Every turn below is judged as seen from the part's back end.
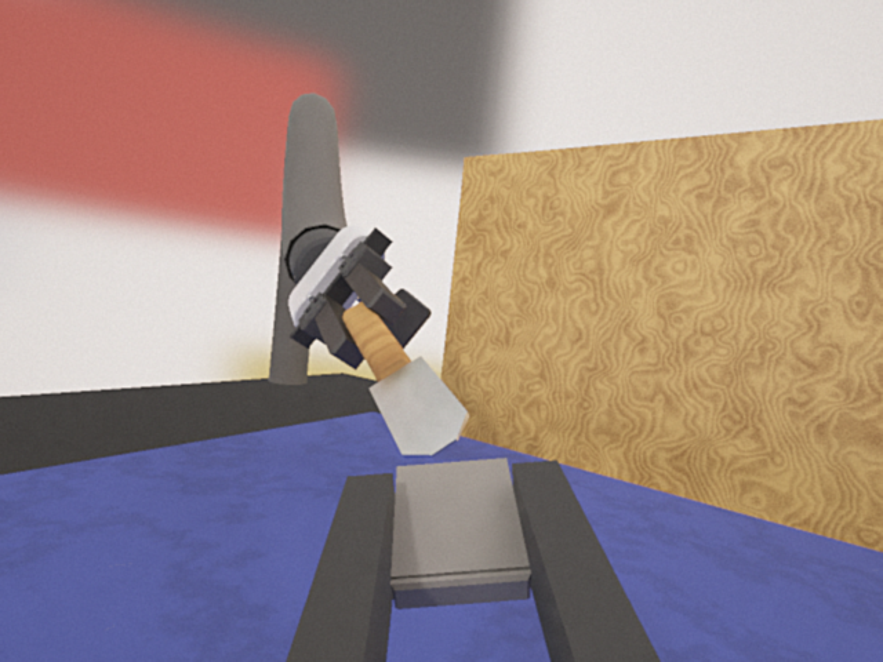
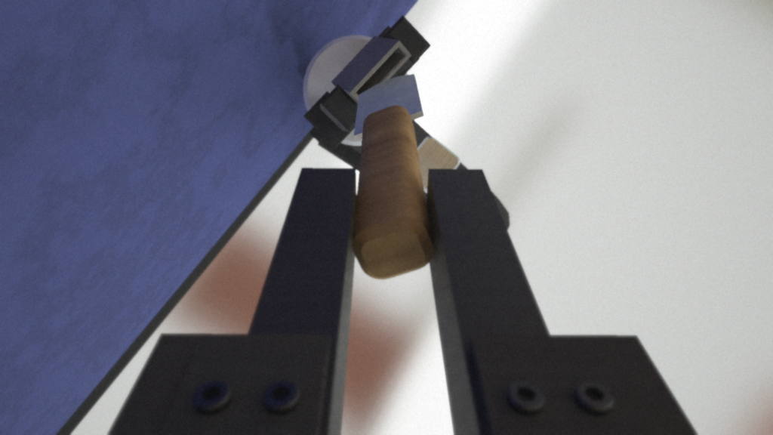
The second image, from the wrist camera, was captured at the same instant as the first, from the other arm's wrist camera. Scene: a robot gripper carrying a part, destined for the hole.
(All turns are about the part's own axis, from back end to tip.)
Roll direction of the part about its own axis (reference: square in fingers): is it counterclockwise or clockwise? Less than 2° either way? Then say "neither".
counterclockwise
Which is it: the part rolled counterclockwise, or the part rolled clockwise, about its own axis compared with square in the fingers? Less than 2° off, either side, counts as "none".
counterclockwise
